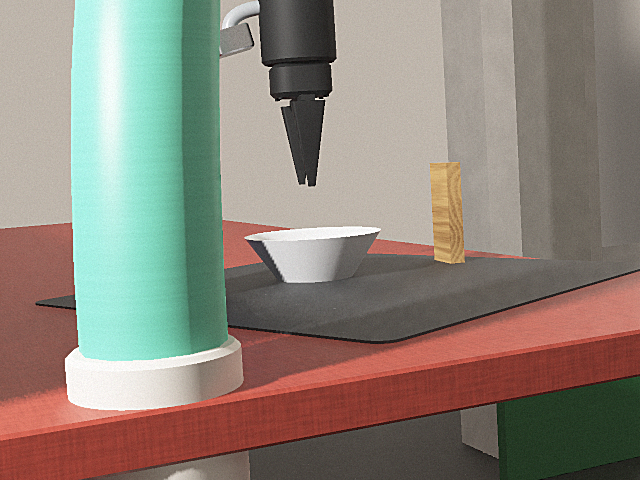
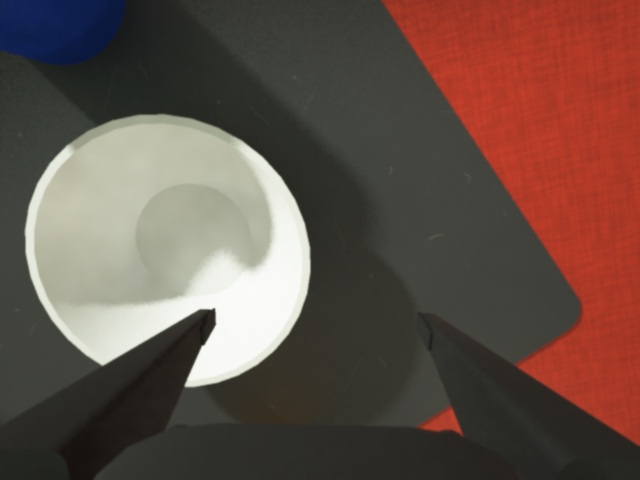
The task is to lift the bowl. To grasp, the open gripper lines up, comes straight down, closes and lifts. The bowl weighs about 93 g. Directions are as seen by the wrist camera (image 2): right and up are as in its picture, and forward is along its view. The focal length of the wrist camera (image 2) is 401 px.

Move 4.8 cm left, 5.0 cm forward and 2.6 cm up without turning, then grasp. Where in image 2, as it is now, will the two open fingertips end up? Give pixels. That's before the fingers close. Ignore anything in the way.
(141, 239) and (288, 242)

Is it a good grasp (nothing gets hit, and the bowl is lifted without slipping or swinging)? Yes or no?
No

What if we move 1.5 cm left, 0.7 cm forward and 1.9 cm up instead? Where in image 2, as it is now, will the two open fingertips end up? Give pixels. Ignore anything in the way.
(181, 260) and (371, 264)

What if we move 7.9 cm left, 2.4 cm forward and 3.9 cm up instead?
(36, 208) and (207, 211)
